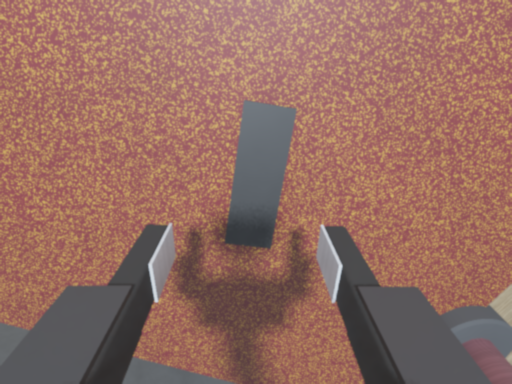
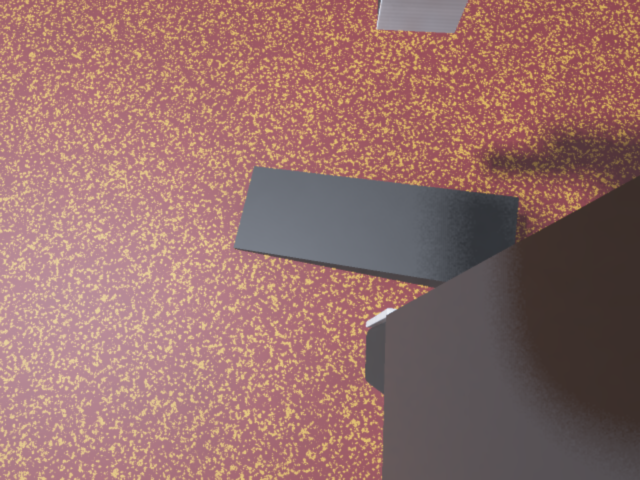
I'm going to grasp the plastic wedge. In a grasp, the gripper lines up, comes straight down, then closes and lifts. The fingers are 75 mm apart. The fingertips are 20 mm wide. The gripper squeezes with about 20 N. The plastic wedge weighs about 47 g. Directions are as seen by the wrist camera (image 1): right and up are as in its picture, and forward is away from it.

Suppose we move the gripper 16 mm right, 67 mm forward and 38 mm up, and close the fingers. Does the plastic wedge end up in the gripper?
No.

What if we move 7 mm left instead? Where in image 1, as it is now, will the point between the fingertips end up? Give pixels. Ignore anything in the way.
(233, 240)

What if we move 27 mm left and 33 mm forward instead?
(206, 231)
